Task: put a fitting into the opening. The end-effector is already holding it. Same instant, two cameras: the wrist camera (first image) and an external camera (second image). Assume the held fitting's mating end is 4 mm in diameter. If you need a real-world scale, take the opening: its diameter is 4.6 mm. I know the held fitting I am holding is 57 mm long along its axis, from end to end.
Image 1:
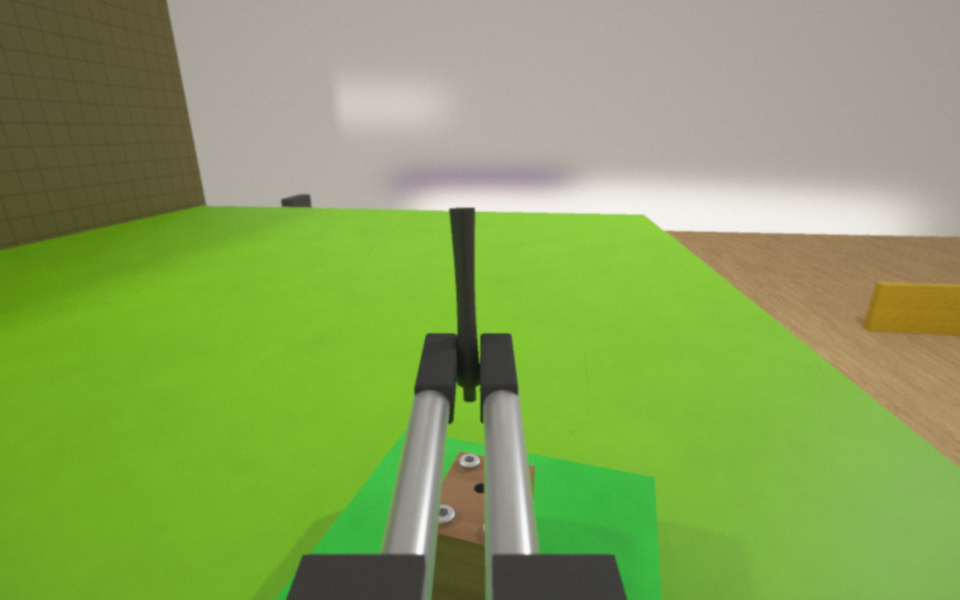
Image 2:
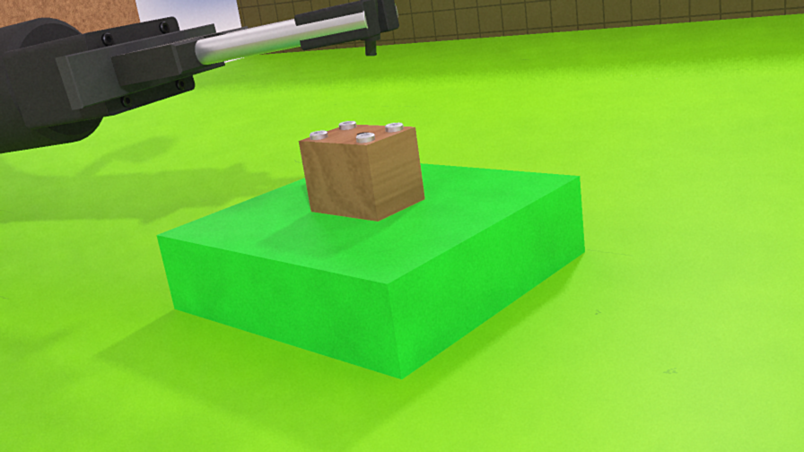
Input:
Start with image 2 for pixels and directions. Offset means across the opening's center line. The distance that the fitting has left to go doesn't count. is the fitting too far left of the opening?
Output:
no

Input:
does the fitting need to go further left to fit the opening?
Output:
yes

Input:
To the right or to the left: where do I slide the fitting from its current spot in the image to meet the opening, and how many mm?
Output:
To the left, 7 mm
